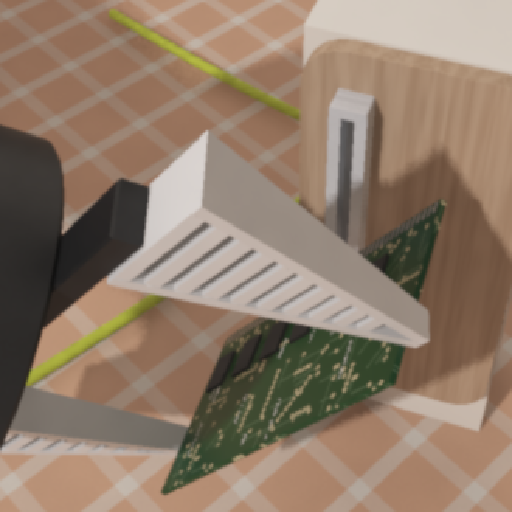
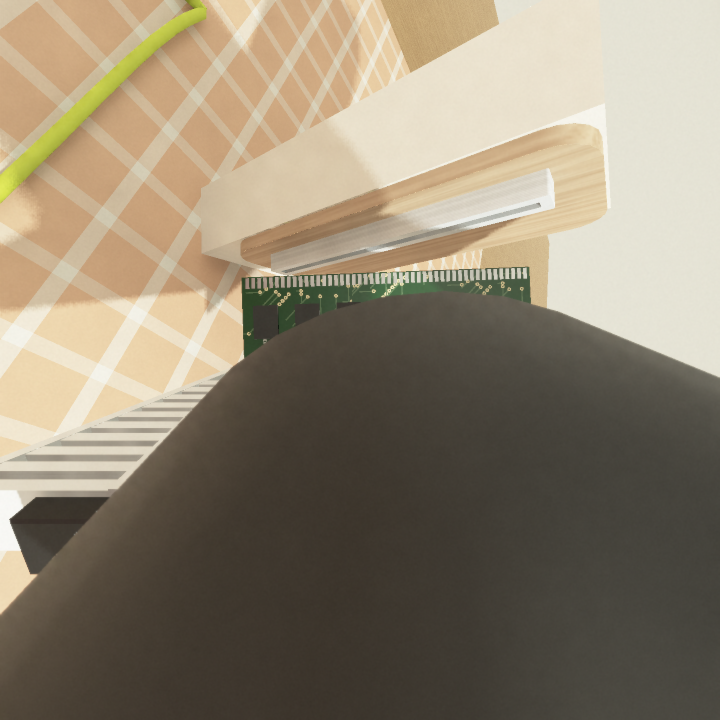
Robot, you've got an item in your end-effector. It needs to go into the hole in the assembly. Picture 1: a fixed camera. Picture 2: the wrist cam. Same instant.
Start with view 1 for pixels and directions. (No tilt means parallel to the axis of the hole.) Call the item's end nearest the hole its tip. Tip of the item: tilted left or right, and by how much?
Left by 2°
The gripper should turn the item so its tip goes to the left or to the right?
So the tip goes to the right.
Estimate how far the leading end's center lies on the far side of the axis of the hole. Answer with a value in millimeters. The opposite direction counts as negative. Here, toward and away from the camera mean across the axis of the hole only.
-1.0
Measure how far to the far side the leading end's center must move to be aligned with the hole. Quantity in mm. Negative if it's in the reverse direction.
1.0
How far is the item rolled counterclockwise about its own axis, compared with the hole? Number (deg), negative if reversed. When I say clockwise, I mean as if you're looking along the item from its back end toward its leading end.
-35
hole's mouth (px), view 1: (340,254)
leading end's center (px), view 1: (323,277)
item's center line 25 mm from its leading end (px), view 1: (295,354)
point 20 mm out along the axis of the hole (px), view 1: (317,311)
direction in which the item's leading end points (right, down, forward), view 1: [0.28, -0.68, 0.68]
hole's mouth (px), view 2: (383,246)
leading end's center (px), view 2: (385,272)
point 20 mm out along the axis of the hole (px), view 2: (384,303)
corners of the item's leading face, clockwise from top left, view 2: (248,277), (521,266), (519,267), (250,278)
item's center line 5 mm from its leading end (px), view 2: (385,287)
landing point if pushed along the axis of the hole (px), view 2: (384,243)
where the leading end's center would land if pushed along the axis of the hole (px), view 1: (335,249)
